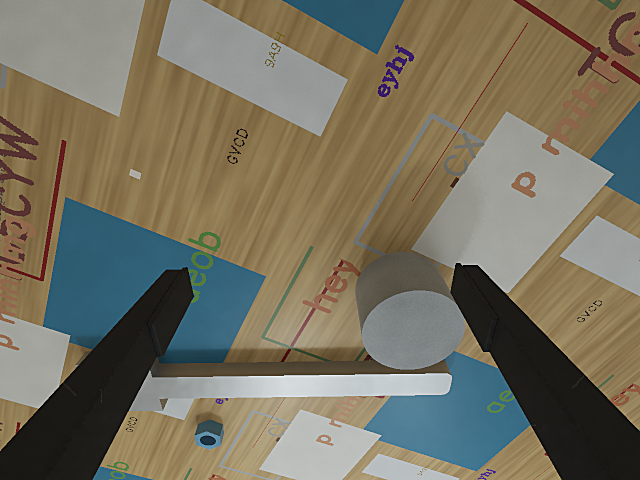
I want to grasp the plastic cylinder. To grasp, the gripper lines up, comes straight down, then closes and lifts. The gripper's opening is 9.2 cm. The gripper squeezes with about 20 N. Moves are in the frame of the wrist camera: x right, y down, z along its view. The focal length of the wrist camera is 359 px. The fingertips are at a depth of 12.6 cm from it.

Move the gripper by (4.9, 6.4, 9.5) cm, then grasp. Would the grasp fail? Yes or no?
Yes

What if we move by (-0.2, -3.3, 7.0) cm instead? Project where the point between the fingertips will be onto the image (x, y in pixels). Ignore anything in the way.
(318, 205)

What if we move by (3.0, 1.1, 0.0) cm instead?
(407, 312)

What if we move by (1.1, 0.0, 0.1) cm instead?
(353, 279)

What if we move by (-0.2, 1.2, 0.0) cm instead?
(314, 312)
